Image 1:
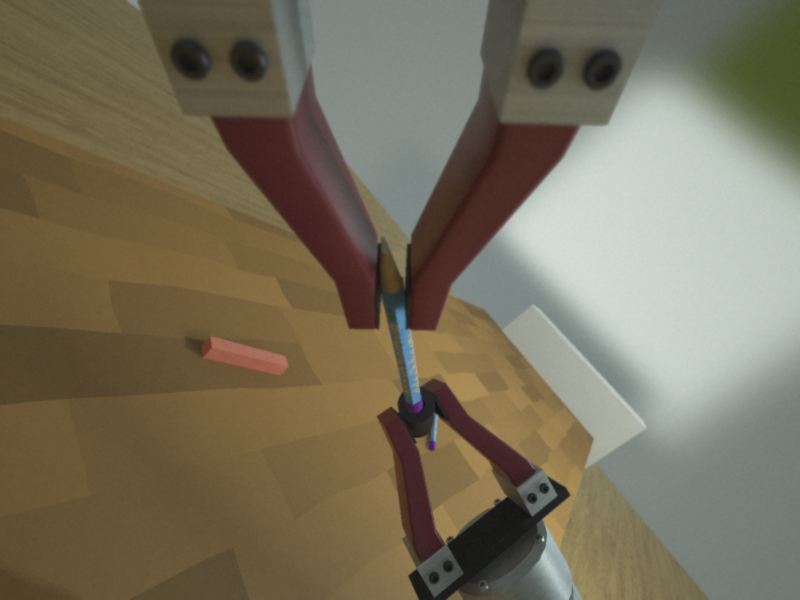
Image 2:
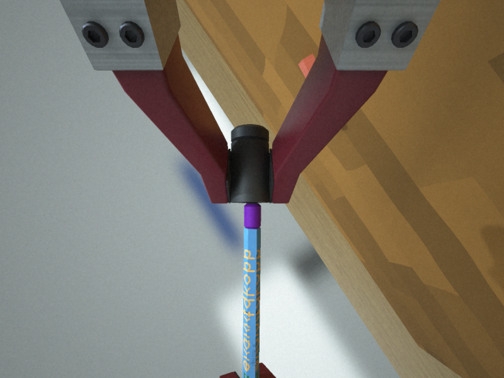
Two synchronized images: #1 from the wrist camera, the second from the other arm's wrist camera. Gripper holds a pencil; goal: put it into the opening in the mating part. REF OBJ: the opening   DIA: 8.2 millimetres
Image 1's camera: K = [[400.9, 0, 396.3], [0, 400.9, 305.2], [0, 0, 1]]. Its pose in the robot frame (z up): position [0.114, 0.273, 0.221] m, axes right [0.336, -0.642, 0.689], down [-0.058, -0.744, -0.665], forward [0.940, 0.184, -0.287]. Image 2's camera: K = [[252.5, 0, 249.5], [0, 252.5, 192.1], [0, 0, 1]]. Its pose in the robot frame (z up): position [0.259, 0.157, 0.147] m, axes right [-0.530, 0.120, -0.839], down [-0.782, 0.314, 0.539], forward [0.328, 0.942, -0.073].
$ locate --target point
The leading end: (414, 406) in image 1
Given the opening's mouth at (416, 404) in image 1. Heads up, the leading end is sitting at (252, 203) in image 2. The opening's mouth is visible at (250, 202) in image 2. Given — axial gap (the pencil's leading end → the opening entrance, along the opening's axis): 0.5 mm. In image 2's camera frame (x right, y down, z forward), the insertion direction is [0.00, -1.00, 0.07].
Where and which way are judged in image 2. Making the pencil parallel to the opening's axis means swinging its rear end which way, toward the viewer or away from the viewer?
toward

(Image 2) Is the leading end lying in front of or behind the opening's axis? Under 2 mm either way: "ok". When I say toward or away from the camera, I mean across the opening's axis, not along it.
ok

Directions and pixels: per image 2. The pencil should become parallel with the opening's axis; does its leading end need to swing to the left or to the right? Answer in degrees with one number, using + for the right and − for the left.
-0.6

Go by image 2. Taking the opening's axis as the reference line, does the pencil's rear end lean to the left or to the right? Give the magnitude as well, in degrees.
left, 0.6°

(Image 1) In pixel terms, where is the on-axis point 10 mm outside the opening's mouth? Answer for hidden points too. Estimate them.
(416, 397)

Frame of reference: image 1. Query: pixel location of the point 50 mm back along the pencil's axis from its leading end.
(405, 355)

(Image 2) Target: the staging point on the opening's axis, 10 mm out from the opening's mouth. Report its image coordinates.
(250, 224)

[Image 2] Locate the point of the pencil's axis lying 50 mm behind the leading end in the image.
(251, 311)

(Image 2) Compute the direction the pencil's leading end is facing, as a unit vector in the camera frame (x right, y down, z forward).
[0.01, -1.00, -0.04]

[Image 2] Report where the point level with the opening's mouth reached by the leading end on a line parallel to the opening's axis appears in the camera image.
(252, 202)

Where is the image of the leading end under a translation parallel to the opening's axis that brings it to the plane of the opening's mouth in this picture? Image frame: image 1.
(414, 406)

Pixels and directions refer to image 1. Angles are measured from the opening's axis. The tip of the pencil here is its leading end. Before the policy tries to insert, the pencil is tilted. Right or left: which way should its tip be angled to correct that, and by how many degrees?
Left, 2.9 degrees

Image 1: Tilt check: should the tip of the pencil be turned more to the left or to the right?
left
